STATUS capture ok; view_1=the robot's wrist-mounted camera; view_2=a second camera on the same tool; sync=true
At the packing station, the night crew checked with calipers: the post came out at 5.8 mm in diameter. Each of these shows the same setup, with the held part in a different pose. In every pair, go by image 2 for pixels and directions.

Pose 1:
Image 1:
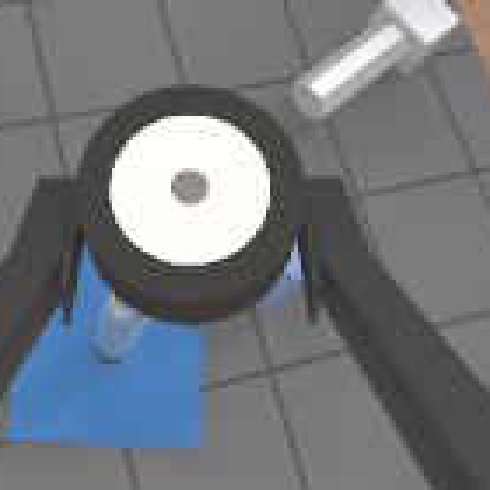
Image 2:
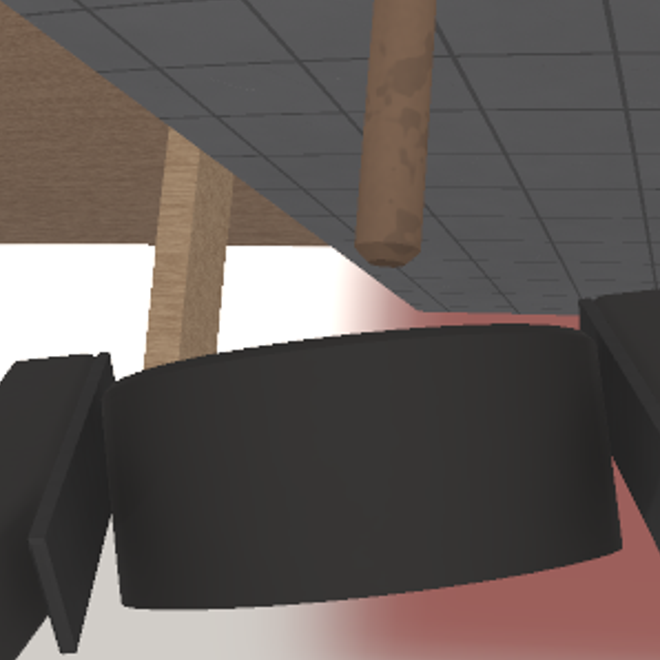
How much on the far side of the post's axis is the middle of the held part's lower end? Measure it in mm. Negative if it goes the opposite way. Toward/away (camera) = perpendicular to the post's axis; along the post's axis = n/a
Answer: -1.5
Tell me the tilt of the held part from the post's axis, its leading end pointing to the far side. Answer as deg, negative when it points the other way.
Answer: 0.4

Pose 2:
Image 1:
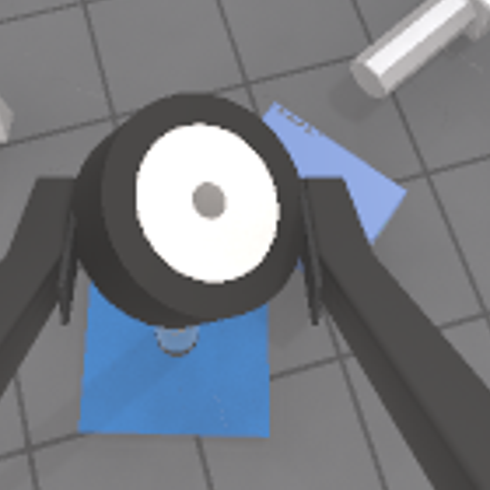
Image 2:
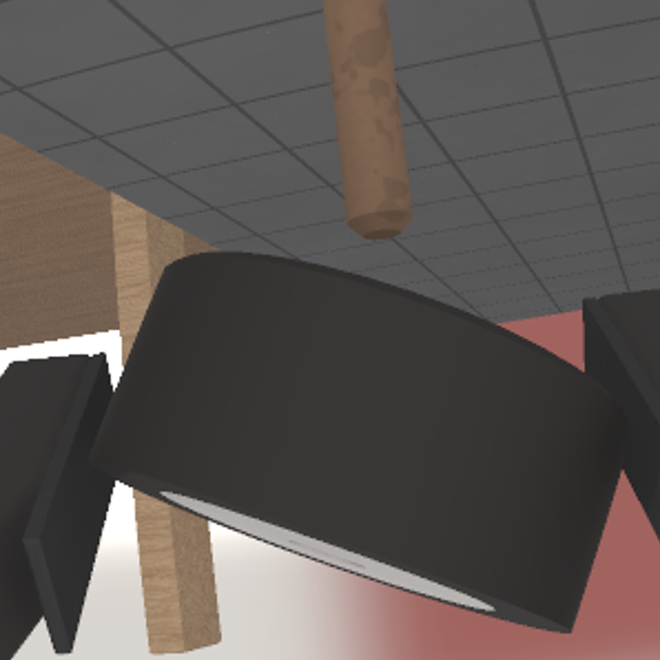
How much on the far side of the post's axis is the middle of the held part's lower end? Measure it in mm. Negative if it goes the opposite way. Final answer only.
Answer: -0.1
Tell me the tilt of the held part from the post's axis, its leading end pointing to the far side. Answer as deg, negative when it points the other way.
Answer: 5.8

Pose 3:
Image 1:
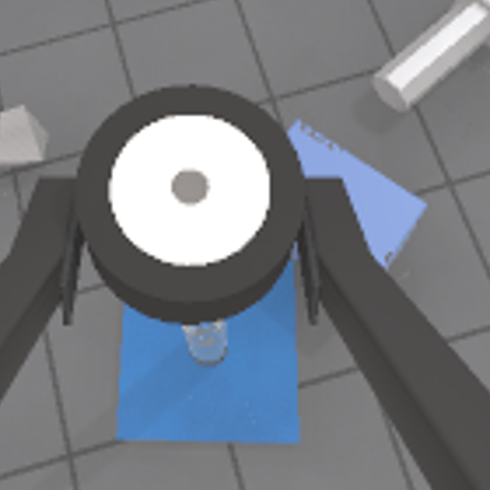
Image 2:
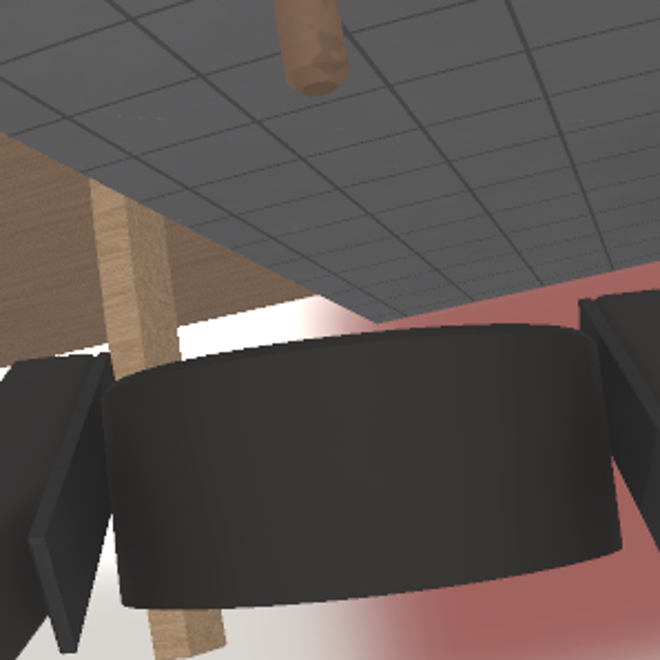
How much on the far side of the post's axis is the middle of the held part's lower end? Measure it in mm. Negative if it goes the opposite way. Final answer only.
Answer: 1.0
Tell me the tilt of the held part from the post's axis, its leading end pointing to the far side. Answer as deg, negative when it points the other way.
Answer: -2.0

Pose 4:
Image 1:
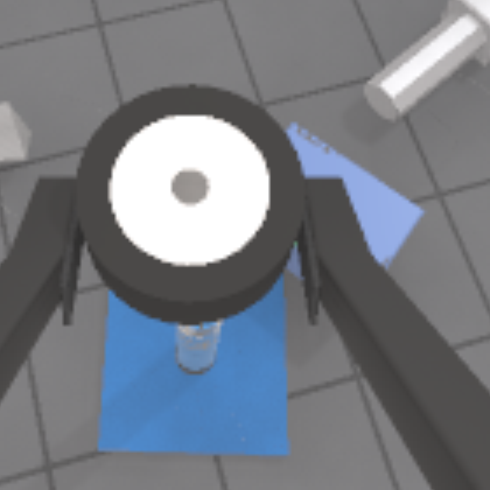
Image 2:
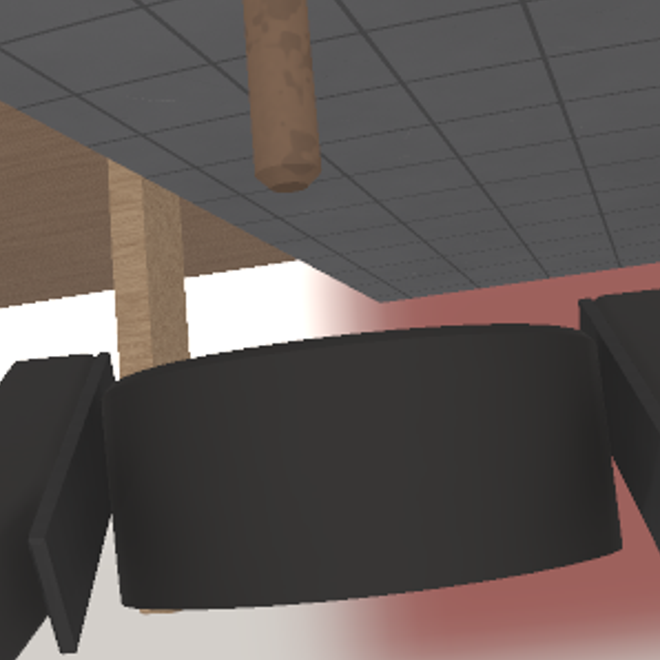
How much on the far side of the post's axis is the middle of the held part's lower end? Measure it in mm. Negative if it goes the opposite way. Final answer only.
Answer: 0.6
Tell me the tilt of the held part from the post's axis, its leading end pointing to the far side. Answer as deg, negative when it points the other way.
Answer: 0.0

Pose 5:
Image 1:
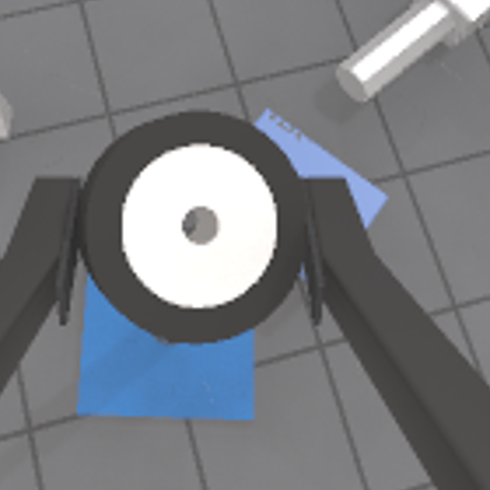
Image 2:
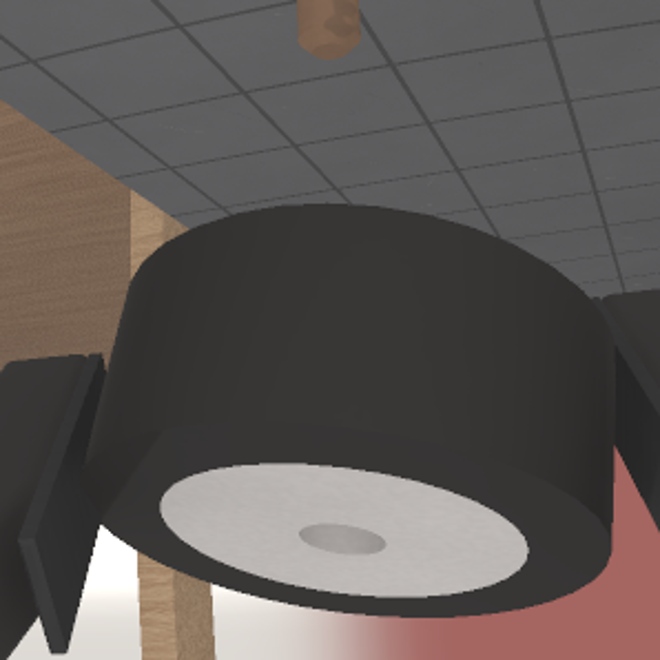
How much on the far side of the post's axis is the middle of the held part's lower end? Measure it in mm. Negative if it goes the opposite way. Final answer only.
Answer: 0.5
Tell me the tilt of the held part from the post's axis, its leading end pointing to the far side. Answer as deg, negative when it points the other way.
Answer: 17.0

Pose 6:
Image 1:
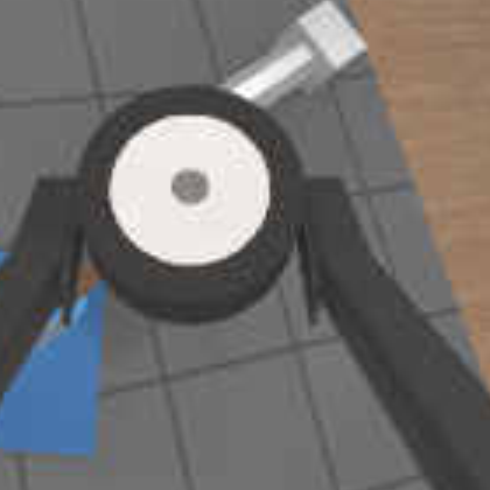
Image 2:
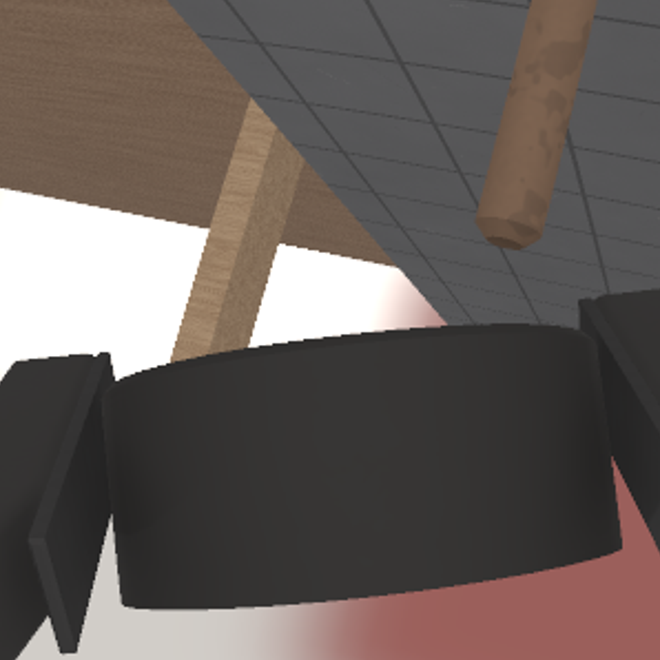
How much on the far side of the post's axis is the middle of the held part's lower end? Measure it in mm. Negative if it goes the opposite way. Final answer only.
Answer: 2.9
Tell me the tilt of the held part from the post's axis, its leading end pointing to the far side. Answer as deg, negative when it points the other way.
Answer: -0.8
